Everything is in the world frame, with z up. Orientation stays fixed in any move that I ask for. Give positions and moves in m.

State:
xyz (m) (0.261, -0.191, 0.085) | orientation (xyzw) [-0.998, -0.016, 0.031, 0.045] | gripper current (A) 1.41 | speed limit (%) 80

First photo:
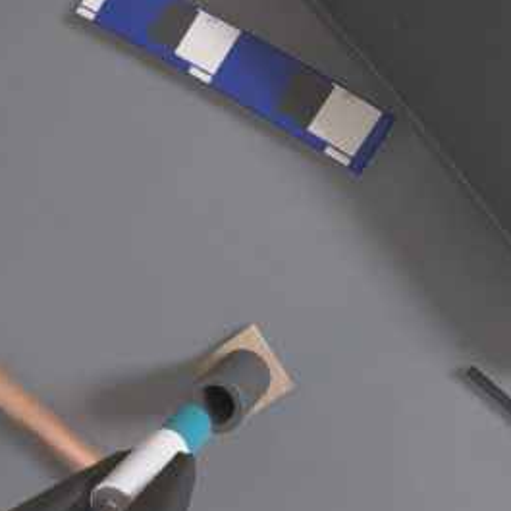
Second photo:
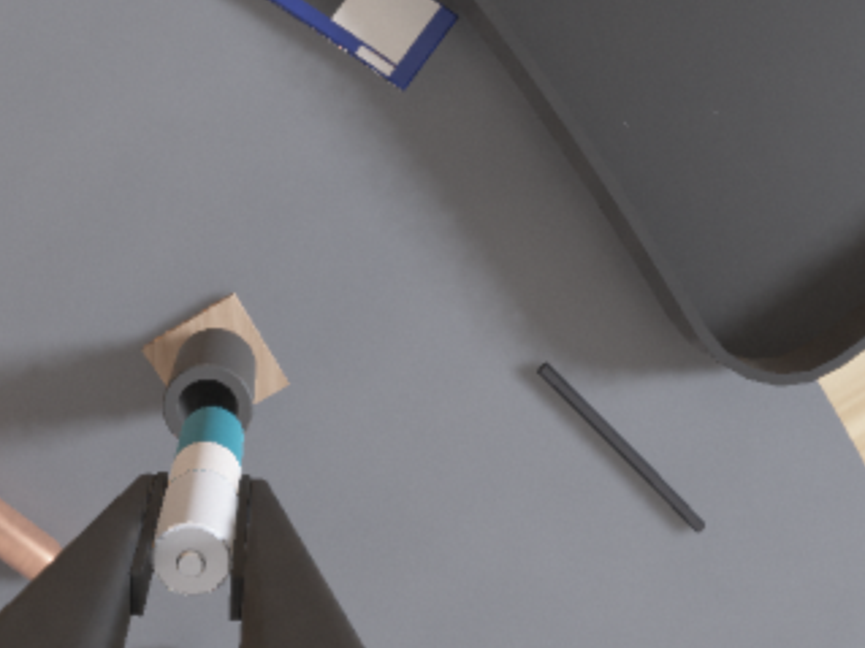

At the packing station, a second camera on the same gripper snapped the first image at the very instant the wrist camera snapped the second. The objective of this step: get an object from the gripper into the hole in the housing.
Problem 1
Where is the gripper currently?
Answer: (0.261, -0.191, 0.085)
